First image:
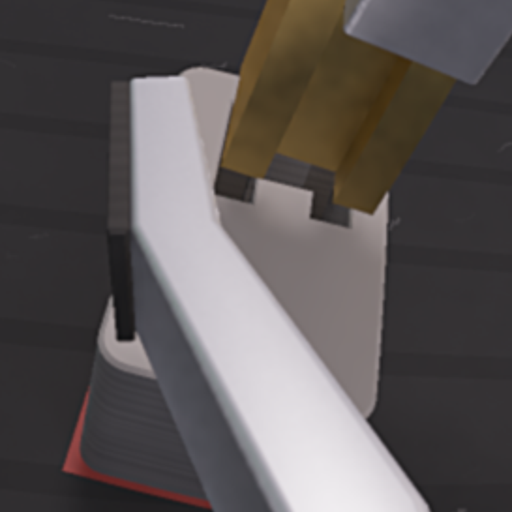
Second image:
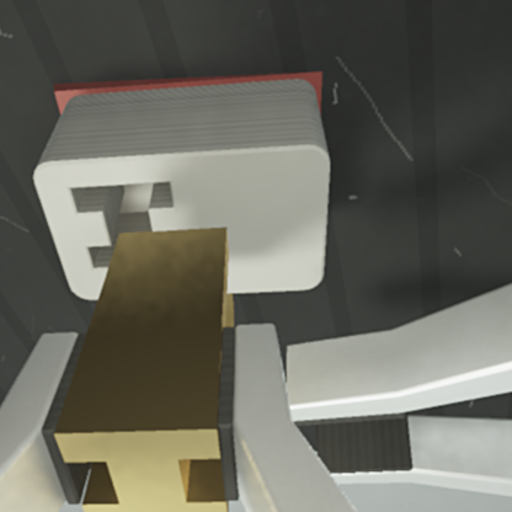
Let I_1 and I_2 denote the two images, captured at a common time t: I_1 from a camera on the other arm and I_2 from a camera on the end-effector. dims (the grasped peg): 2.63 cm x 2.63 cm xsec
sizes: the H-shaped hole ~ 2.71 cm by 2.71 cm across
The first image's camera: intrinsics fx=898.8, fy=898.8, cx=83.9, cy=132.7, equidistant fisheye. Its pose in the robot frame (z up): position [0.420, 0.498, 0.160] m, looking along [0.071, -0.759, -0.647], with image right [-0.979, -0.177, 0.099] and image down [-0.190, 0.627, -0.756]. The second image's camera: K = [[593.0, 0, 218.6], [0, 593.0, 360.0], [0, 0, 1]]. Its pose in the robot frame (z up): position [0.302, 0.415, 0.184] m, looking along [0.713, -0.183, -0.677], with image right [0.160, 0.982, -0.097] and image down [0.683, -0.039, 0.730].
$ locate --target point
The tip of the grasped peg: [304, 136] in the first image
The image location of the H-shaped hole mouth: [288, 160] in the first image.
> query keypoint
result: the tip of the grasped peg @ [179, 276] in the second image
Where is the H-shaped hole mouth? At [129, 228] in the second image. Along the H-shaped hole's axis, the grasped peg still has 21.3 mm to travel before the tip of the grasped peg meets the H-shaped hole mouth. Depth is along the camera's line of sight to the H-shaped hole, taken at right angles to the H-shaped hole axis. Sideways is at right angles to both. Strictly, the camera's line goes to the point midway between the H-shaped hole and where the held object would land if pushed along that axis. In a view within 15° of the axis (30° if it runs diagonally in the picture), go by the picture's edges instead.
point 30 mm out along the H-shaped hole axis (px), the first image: [327, 43]
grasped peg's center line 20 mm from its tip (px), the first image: [347, 48]
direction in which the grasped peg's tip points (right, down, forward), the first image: [-0.18, 0.68, 0.71]
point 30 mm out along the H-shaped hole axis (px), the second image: [113, 298]
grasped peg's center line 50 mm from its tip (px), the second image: [157, 417]
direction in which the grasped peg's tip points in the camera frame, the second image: [0.03, -0.66, 0.75]
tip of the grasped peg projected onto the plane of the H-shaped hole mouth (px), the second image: [184, 228]
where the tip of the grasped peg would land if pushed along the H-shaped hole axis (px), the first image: [275, 217]
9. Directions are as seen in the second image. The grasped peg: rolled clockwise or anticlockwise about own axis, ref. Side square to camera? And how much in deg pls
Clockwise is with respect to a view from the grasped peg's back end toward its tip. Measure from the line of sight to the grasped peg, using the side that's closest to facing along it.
anticlockwise, 15 degrees
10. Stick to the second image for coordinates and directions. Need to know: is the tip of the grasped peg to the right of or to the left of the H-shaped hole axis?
right
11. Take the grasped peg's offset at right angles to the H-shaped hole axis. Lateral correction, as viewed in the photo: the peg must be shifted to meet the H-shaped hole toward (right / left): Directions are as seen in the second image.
Left
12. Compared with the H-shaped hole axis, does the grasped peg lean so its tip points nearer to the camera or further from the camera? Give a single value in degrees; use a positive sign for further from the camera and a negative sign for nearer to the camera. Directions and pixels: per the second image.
+6
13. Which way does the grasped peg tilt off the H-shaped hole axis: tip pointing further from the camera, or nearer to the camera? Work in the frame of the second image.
further
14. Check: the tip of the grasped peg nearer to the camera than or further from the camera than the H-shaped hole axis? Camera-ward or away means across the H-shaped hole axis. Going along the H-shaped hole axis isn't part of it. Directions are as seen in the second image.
nearer
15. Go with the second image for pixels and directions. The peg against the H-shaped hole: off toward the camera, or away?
toward the camera
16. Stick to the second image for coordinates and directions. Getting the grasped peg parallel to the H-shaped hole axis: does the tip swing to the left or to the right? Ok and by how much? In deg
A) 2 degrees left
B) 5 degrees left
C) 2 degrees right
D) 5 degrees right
A
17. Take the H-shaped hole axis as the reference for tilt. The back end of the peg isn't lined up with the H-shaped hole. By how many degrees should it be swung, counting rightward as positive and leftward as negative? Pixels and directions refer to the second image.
+2°
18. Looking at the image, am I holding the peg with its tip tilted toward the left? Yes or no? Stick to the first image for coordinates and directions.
Yes
